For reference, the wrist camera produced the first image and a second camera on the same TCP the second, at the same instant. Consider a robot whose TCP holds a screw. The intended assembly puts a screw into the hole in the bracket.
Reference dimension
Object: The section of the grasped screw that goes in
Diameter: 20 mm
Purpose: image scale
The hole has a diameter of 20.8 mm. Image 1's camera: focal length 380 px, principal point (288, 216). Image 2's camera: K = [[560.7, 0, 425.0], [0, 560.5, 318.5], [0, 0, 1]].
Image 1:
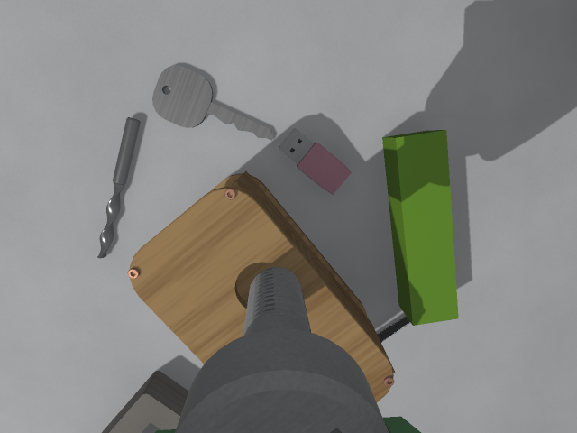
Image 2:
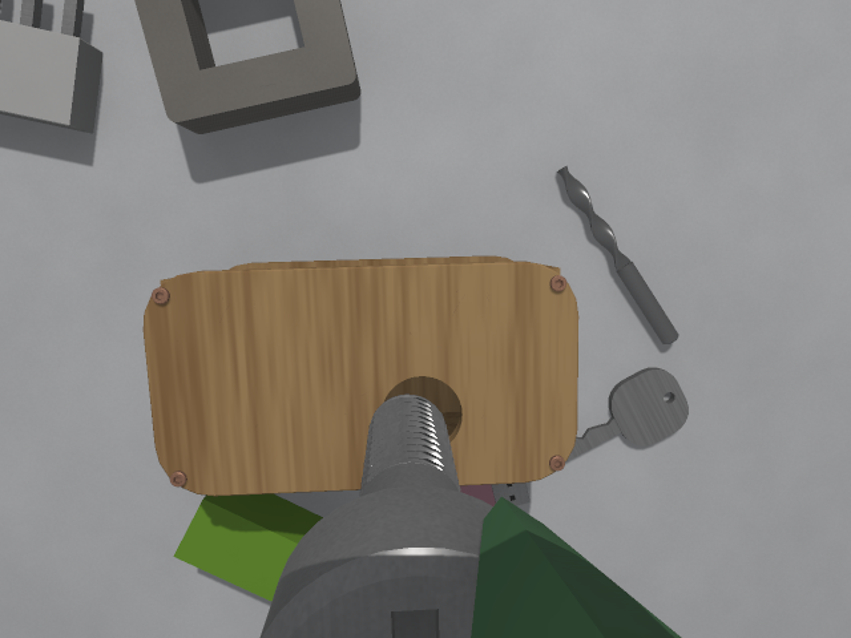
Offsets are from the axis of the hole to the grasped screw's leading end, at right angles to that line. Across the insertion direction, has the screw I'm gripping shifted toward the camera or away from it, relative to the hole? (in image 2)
It has shifted away from the camera.
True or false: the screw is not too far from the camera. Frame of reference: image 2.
False
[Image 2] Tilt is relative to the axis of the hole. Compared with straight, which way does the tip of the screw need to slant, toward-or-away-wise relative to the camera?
Away from the camera
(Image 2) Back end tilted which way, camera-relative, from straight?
Away from the camera.
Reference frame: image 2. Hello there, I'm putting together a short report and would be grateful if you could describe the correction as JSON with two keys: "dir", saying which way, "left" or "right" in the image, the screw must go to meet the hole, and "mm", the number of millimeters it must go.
{"dir": "right", "mm": 3.9}
